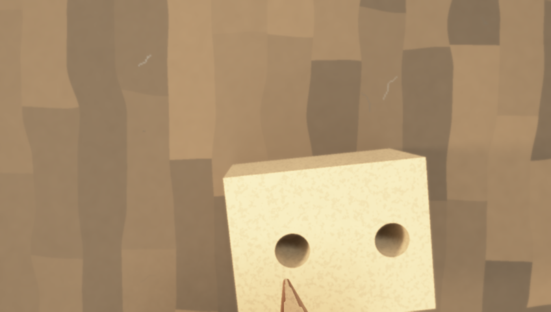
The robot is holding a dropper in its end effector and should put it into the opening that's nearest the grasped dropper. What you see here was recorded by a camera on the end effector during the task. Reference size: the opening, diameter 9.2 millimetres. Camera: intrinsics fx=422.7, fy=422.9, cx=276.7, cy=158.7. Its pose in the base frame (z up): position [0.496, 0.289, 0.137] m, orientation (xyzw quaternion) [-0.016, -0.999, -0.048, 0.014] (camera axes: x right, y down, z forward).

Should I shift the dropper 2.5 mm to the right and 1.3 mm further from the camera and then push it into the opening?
Not yet. Swing the dropper's tail end 2.0° to the left, pivoting on its tip. Then make that move, and guide it straight in.

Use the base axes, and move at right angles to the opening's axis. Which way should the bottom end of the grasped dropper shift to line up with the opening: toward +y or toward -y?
+y

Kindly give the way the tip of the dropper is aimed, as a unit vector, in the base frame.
[0.03, 0.01, -1.00]

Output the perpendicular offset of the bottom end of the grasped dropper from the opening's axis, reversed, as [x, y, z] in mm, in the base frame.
[-2.7, 1.0, 0.0]
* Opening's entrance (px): (292, 250)
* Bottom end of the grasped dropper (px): (286, 281)
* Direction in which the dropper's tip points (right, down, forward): [-0.06, -0.09, 0.99]
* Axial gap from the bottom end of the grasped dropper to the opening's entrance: 22.9 mm
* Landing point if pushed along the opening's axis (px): (281, 247)
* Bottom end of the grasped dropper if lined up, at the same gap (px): (299, 285)
